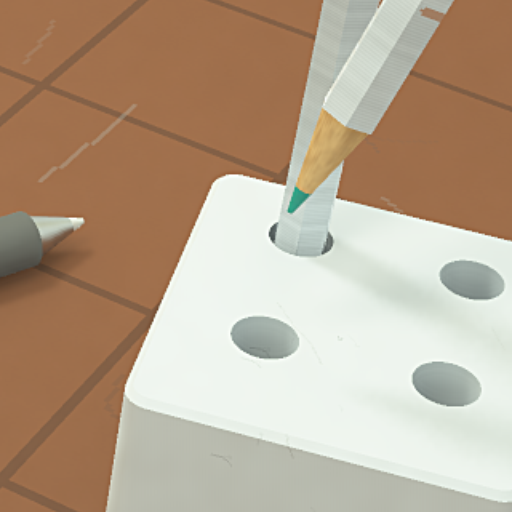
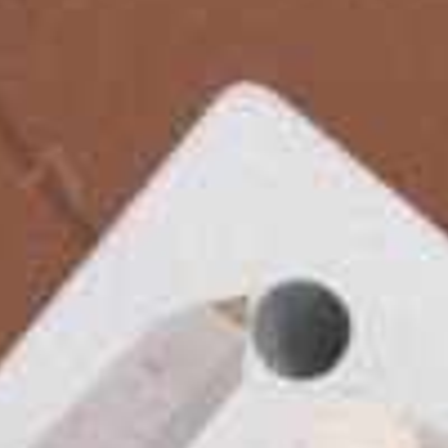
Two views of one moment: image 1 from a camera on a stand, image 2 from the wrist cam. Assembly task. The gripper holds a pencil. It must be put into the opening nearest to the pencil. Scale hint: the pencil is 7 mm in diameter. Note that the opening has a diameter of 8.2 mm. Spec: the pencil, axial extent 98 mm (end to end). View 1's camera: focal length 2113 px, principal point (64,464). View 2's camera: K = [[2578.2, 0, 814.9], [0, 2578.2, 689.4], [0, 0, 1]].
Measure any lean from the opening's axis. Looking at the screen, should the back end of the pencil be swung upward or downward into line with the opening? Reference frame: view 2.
upward
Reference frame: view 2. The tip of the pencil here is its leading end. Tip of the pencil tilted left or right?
Right
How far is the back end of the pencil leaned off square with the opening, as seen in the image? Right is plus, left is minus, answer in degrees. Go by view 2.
-2°
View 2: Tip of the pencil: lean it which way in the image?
Left
